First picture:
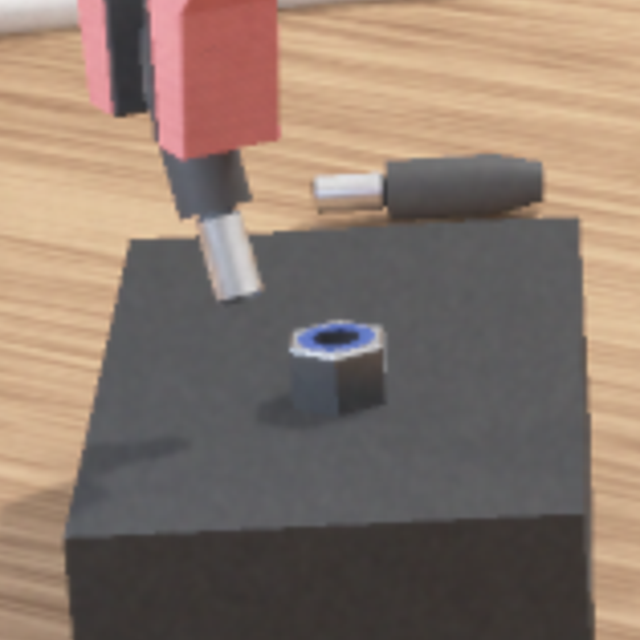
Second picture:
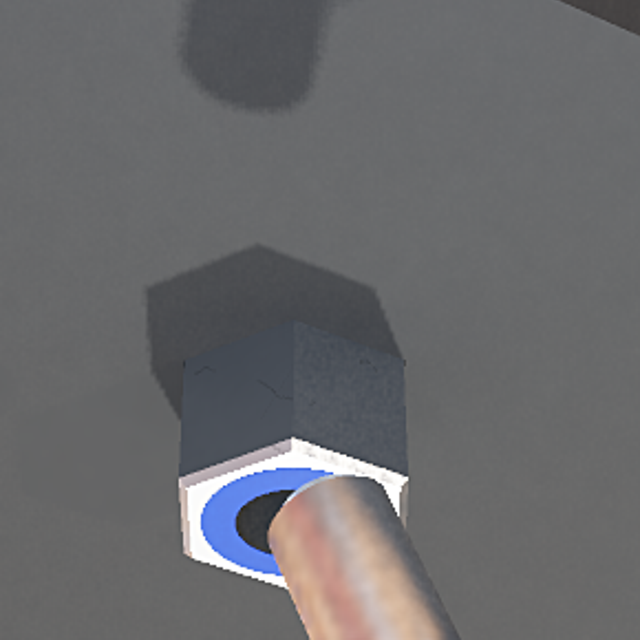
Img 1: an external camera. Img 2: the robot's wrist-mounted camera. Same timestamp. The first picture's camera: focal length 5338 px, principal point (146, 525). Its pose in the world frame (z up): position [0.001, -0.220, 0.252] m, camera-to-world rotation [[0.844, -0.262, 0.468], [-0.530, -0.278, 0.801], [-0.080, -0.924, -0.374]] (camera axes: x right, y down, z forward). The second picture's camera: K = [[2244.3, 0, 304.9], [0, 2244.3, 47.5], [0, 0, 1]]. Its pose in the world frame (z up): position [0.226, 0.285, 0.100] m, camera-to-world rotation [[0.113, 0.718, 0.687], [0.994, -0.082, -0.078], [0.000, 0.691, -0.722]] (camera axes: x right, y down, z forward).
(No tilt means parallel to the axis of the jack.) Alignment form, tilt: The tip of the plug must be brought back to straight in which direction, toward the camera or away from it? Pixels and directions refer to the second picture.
The tip must be brought back 3° toward the camera.
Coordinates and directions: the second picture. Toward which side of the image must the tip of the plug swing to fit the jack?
Right
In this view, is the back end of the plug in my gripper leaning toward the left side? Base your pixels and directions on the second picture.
No
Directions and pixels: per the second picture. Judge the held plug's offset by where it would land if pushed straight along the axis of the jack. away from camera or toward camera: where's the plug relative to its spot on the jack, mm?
toward camera, 11.3 mm
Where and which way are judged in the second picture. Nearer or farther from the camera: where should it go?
farther
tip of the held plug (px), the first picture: (241, 301)
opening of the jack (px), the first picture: (336, 337)
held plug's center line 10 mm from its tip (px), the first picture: (218, 218)
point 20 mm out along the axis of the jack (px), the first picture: (324, 176)
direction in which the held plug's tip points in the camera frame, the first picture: [0.27, 0.96, 0.07]
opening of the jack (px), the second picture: (294, 523)
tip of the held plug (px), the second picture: (321, 505)
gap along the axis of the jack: 6.8 mm
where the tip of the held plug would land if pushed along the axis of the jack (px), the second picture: (320, 378)
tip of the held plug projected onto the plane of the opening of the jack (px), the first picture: (245, 355)
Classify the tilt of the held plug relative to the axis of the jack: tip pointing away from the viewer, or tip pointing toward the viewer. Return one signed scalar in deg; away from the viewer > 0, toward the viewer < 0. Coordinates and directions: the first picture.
-18
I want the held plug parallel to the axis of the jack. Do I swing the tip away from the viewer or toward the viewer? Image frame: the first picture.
away
